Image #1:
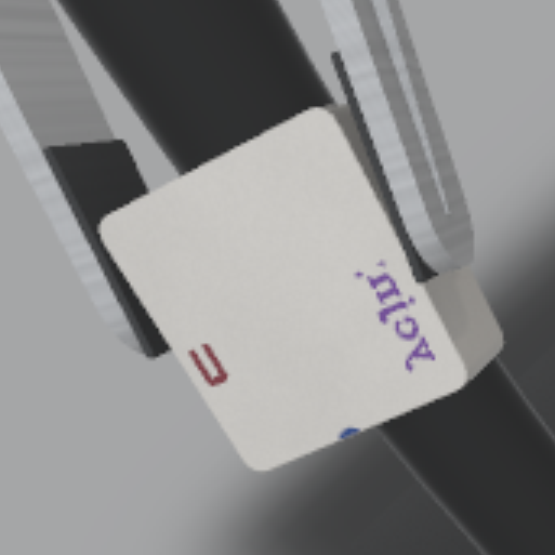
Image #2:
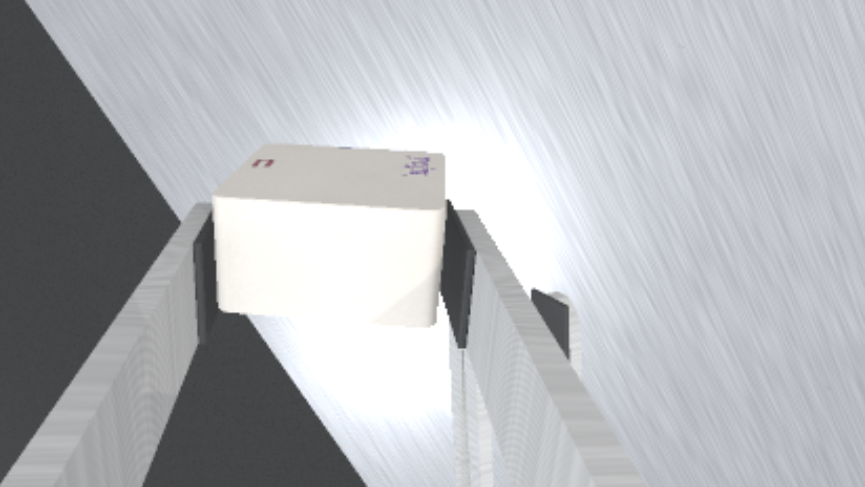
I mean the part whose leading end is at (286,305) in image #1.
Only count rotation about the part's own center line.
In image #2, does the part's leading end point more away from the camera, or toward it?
away
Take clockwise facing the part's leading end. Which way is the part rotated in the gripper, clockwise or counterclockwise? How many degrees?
counterclockwise, 8 degrees
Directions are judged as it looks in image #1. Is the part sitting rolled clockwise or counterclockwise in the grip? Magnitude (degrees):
counterclockwise, 8 degrees
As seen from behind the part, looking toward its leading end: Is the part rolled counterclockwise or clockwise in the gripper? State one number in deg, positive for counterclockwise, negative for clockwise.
-8
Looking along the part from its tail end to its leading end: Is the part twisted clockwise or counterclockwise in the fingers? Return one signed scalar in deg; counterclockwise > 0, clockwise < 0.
-8
